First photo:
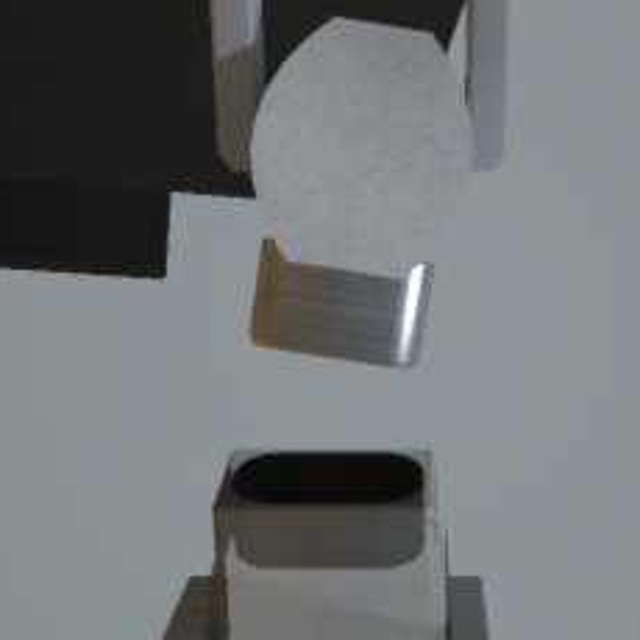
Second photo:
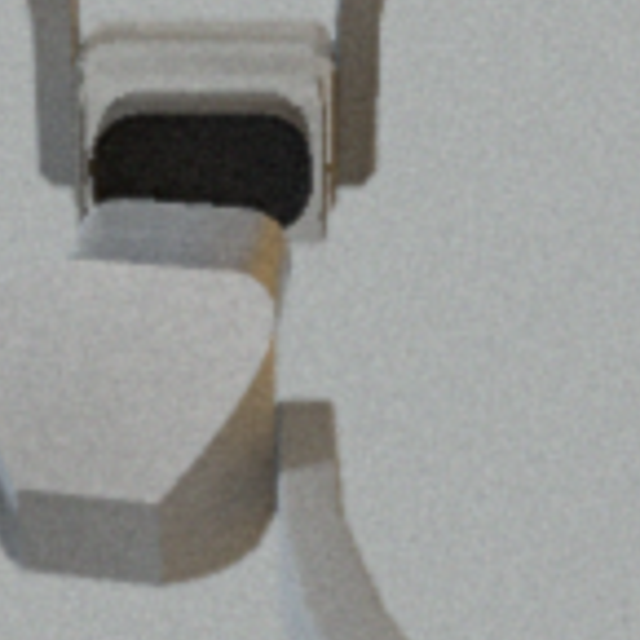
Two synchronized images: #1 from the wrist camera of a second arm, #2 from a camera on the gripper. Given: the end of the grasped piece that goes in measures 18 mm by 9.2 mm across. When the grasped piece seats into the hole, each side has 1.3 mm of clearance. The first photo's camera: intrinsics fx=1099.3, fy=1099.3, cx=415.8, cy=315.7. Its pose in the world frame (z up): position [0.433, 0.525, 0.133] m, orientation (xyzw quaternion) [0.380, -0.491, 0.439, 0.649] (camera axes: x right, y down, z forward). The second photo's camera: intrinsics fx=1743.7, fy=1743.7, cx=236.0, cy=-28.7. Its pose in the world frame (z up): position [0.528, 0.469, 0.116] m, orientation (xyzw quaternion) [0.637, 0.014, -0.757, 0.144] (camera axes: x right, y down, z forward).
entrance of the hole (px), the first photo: (328, 476)
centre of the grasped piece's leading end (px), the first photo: (333, 353)
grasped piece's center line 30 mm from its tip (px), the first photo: (378, 65)
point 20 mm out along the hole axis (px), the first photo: (323, 299)
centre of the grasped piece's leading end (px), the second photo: (186, 247)
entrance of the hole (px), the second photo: (201, 174)
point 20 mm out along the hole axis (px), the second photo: (192, 255)
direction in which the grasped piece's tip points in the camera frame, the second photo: [0.17, -0.44, 0.88]
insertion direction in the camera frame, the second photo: [0.01, -0.21, 0.98]
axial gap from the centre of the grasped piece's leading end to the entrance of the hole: 13.5 mm
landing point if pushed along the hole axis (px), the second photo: (192, 193)
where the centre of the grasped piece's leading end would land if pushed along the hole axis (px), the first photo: (336, 468)
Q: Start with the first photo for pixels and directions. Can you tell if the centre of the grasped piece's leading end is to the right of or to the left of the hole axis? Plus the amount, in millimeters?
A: right, 0.9 mm
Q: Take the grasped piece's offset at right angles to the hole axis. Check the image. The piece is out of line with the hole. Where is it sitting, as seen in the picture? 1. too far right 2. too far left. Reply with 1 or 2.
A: 1
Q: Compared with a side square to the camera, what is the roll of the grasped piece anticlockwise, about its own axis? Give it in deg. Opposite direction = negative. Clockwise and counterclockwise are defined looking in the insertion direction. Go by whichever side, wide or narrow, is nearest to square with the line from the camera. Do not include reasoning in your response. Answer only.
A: -2
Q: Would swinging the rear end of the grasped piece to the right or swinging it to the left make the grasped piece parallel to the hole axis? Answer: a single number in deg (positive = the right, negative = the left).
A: -10
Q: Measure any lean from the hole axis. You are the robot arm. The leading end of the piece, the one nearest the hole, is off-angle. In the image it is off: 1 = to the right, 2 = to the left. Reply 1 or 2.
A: 2
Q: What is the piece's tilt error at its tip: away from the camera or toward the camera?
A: The tip is off by 14° toward the camera.
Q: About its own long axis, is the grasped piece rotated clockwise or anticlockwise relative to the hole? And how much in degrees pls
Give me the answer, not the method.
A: 0°
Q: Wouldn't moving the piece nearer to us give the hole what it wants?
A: Yes
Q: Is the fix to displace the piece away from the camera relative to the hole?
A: No
